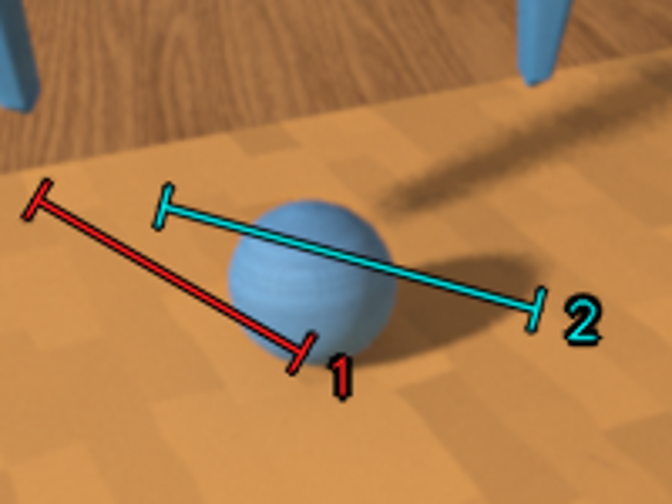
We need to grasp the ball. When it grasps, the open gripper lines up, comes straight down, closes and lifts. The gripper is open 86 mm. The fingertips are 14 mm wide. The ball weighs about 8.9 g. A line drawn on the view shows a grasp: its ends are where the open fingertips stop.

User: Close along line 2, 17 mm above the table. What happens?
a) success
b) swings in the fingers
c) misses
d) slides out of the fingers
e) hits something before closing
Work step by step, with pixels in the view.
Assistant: Open fingertips: (163, 206) and (536, 309)
Way in: clear.
The fingers overlap it by 13 mm from their tips.
Width at the pads: 28 mm
Once gripped, the pads press on it about 15° from head-on.
Weight: about 8.9 g
Center of mass: (313, 283), 8 mm horizontally from the middle of where it's gripped
The pads can hold that.
Answer: a
